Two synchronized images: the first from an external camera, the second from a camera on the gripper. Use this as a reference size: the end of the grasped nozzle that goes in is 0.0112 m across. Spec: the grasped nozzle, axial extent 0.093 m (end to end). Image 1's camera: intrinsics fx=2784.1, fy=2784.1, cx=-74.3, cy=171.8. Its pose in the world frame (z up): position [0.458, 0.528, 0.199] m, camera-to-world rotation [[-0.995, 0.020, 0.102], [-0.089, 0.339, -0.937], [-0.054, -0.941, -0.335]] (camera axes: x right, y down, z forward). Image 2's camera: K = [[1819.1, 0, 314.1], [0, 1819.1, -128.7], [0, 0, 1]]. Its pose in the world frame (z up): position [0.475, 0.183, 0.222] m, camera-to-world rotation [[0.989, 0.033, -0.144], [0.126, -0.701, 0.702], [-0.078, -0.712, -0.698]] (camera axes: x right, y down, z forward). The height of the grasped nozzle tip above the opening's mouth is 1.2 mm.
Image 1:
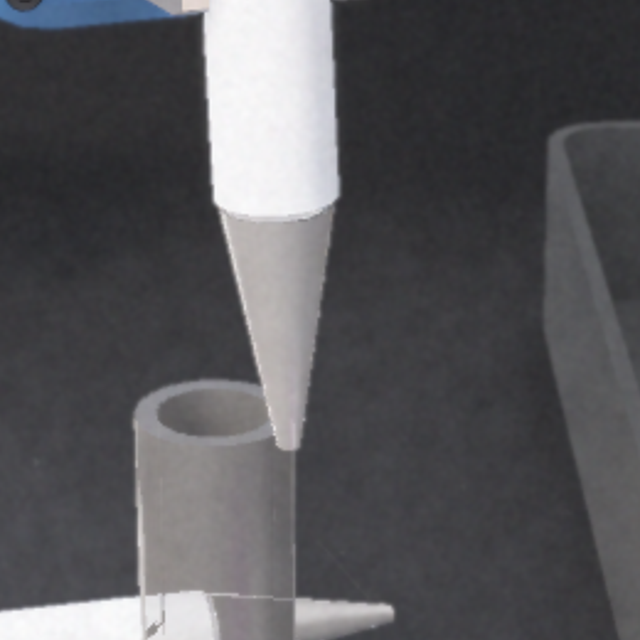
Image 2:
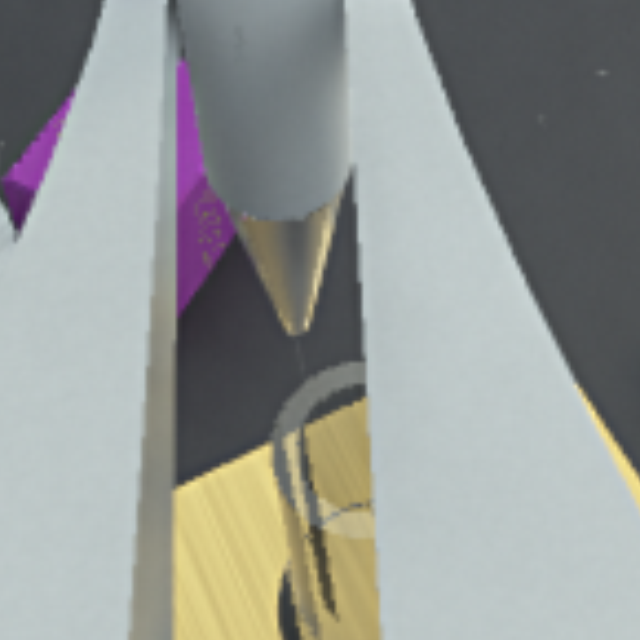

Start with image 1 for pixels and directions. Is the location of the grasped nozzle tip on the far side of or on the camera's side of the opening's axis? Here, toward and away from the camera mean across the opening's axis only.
Camera's side

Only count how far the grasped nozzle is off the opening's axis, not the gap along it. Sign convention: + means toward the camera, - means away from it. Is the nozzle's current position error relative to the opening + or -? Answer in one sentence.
The error is +.

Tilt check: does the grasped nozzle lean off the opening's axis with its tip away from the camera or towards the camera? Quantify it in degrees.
Towards, 2°

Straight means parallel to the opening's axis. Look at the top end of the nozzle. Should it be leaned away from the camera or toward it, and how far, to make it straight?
Toward the camera, 2 degrees

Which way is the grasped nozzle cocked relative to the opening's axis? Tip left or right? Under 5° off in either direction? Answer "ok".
ok
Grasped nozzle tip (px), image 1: (288, 445)
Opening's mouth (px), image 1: (213, 412)
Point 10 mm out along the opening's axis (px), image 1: (211, 324)
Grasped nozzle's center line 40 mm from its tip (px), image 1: (269, 65)
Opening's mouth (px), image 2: (366, 446)
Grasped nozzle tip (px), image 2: (296, 323)
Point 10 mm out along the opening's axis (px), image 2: (359, 387)
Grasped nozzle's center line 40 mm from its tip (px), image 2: (267, 54)
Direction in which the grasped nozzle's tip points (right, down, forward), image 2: [0.05, 0.69, 0.72]
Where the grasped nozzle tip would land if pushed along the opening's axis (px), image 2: (297, 330)
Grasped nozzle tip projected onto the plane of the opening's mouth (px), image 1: (288, 456)
